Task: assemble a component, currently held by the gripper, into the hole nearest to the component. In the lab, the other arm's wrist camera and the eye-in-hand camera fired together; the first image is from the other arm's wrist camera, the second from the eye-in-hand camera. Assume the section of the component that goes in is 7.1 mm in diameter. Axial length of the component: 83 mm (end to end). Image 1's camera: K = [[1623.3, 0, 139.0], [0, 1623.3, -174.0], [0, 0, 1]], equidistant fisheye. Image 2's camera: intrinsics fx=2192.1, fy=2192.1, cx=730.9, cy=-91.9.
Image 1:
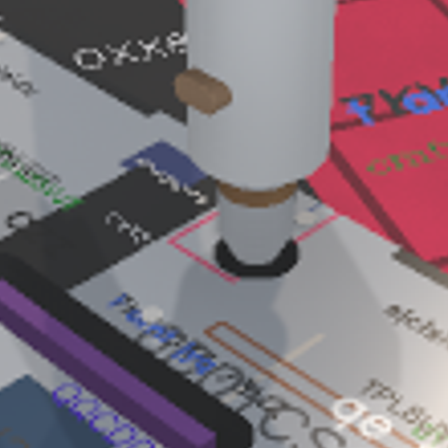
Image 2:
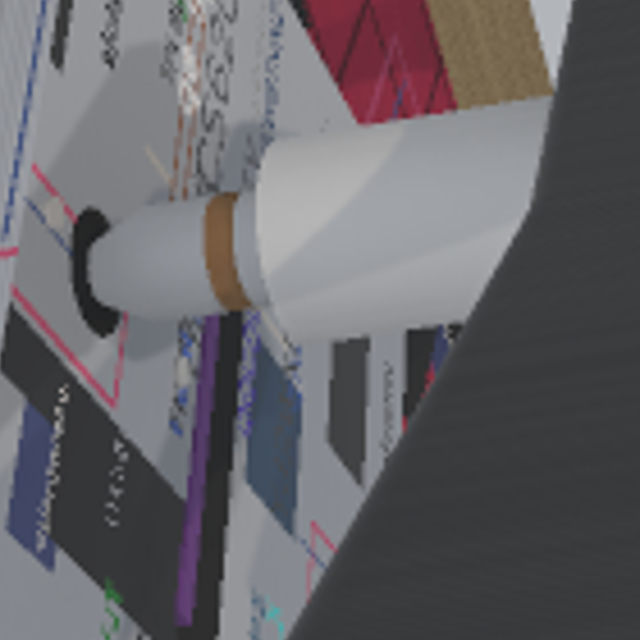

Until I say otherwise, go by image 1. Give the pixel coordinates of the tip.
(255, 252)
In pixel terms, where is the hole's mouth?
(256, 252)
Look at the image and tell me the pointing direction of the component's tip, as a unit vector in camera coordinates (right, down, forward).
[0.02, 0.92, 0.40]
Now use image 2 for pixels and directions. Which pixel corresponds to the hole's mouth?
(97, 271)
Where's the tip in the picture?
(101, 272)
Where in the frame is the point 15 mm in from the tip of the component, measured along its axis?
(336, 235)
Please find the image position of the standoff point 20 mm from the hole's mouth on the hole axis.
(412, 220)
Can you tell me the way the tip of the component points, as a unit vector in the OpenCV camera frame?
[-0.98, 0.17, 0.09]
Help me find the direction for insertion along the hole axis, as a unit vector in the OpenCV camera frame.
[-0.98, 0.17, 0.10]
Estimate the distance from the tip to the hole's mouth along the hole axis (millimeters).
0.2
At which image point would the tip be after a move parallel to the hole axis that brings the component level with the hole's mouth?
(98, 272)
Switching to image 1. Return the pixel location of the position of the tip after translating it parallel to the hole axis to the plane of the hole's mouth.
(255, 253)
